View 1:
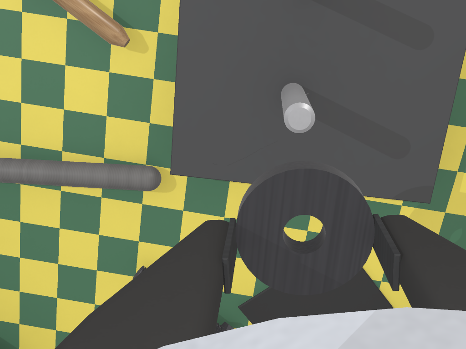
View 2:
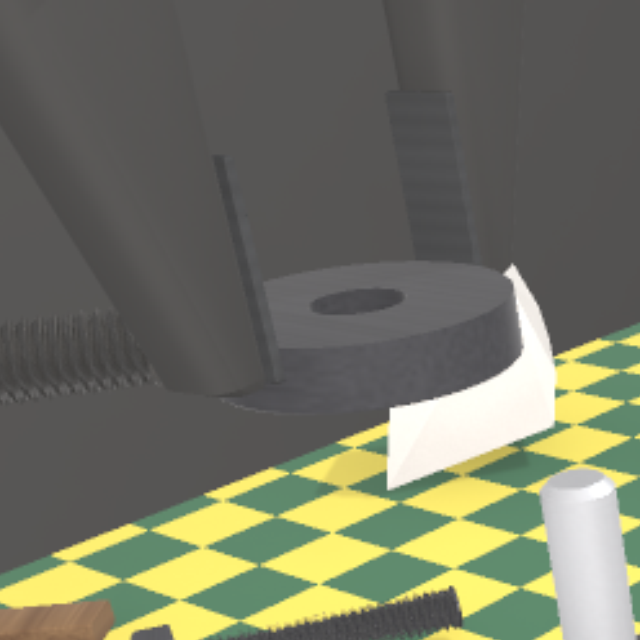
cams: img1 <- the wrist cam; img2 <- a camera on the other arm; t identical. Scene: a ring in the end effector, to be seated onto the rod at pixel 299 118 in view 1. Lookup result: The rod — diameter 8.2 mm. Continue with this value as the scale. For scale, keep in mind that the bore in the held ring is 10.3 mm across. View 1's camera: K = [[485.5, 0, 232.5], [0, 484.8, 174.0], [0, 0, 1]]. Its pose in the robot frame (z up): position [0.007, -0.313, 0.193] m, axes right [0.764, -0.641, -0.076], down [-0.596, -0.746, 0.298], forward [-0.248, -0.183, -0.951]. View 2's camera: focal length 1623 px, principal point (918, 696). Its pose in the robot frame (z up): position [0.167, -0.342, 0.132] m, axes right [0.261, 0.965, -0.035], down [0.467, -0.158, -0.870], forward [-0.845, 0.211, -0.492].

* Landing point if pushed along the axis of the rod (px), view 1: (300, 208)
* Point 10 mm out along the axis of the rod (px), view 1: (301, 126)
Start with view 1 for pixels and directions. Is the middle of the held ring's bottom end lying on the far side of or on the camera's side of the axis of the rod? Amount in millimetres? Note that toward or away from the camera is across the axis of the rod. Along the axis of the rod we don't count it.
Far side, 24.7 mm
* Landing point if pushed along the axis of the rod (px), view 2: (389, 454)
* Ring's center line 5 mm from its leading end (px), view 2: (361, 319)
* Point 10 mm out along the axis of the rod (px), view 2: (563, 390)
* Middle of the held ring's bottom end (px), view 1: (302, 223)
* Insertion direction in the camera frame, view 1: [0.08, -0.30, 0.95]
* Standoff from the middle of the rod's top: 10.6 mm
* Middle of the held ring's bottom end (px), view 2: (370, 364)
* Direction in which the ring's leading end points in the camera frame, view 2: [0.04, 0.87, 0.49]
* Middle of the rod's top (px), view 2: (576, 478)
